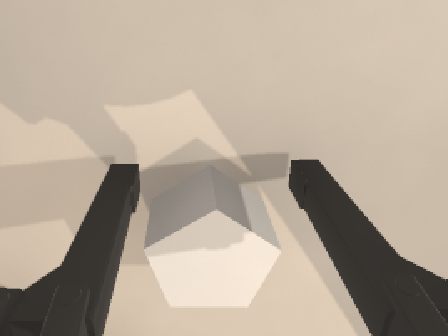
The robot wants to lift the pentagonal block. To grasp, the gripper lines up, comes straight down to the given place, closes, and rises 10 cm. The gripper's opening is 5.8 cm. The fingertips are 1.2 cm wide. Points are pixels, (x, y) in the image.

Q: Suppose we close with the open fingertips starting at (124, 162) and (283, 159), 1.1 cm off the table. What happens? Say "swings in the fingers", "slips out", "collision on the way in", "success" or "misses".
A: misses
